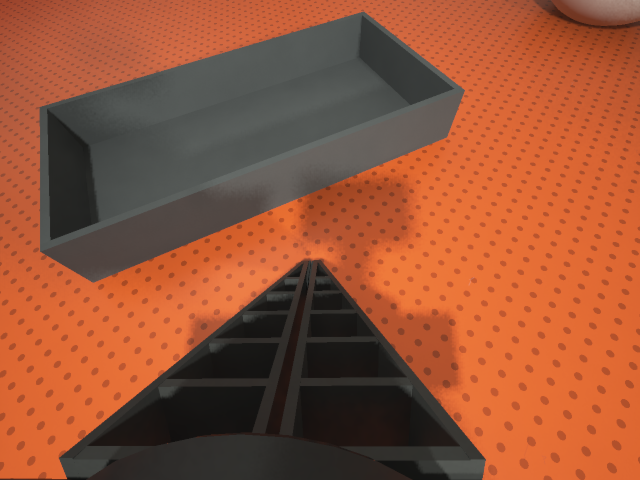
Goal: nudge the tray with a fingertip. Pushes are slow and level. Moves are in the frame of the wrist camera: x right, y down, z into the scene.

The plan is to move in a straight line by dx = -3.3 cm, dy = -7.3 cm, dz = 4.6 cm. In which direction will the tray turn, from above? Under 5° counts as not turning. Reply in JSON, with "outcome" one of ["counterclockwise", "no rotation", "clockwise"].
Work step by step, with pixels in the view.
The push goes from (311, 268) to (260, 144).
In the view, it goes mostly up.
The center of mass is at (255, 131). Projected to the push's height, it's at (256, 136).
The push's line passes through the center of mass.
Pushing up, through the center of mass, slides it with almost no turn.
Answer: {"outcome": "no rotation"}

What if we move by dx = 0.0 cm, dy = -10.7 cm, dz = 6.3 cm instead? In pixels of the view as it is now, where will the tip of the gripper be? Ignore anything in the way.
(314, 102)
